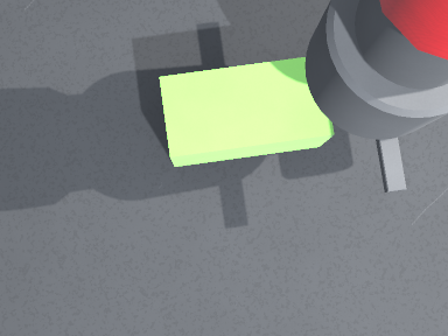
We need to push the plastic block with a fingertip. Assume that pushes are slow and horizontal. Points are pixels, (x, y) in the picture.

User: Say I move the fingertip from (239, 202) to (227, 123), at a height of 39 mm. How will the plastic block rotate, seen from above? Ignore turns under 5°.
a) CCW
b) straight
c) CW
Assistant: c

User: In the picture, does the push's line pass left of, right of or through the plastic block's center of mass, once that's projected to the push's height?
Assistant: Left of it

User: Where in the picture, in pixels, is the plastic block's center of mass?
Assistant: (243, 114)

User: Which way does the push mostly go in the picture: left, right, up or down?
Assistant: up
